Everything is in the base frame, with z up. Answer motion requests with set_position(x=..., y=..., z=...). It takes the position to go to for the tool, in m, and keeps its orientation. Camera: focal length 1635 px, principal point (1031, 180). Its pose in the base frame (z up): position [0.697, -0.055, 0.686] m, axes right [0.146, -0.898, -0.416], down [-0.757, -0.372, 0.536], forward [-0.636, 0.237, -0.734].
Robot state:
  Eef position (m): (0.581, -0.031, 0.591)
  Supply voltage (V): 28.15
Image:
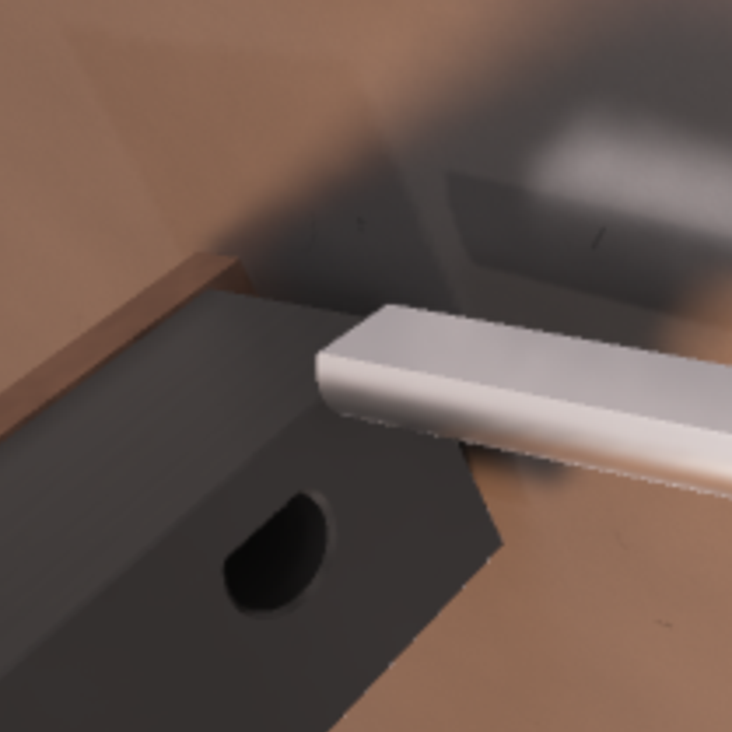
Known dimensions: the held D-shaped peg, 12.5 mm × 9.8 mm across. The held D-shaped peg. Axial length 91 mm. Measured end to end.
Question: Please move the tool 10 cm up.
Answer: set_position(x=0.581, y=-0.031, z=0.691)
